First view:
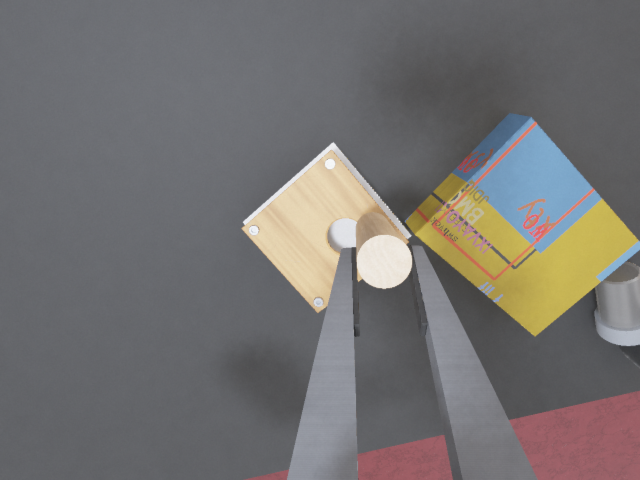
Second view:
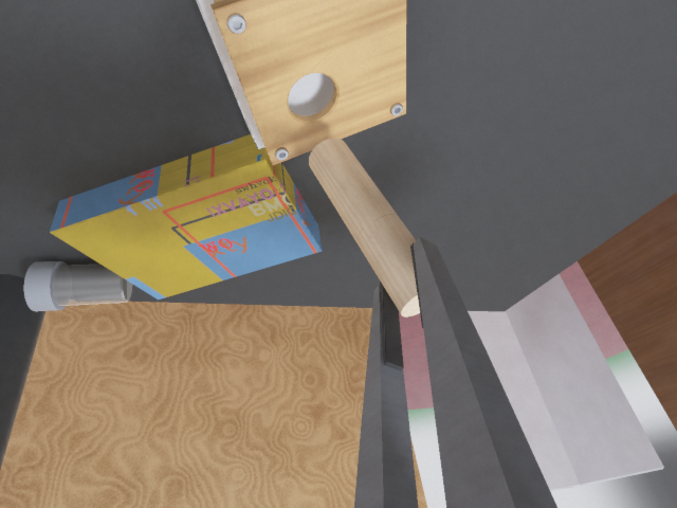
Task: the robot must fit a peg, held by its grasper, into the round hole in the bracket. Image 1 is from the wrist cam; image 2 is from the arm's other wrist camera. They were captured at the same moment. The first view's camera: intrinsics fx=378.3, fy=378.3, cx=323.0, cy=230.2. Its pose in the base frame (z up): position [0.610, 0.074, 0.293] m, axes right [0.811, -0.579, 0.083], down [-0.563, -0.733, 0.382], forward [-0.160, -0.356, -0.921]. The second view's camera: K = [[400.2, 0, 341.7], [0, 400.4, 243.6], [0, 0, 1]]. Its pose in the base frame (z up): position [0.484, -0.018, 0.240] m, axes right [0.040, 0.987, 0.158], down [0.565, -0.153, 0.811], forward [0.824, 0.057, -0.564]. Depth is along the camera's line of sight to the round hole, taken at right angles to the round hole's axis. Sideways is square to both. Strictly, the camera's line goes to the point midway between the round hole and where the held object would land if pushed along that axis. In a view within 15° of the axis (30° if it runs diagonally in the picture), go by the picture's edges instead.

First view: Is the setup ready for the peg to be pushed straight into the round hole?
Not yet. Swing the peg's tail end 4 degrees toward the bottom of the picture, pivoting on its tip. Move the peg 14 mm to the left and 8 mm toward the bottom of the picture. Then slide it straight in.
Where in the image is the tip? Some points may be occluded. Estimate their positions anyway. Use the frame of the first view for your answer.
[372, 229]
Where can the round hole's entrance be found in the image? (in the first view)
[345, 237]
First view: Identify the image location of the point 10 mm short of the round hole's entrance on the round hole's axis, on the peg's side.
[345, 241]
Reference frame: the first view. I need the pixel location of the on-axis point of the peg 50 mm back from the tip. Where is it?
[379, 247]
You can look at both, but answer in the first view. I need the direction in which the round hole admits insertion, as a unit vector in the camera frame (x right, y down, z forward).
[0.07, -0.21, 0.97]
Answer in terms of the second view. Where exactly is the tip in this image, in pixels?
[328, 155]
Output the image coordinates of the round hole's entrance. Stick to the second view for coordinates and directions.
[313, 99]
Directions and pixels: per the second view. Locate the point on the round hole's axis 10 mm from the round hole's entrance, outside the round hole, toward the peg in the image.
[322, 113]
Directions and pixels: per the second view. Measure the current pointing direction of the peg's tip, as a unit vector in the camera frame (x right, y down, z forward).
[-0.44, -0.74, 0.51]
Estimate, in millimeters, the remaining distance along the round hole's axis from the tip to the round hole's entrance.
16 mm
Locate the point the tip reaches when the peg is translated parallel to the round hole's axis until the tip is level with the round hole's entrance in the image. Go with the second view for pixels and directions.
[314, 132]
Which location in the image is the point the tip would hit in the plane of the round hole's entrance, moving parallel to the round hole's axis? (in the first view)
[370, 222]
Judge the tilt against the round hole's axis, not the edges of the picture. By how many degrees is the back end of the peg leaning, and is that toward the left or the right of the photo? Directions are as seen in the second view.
3°, toward the right.
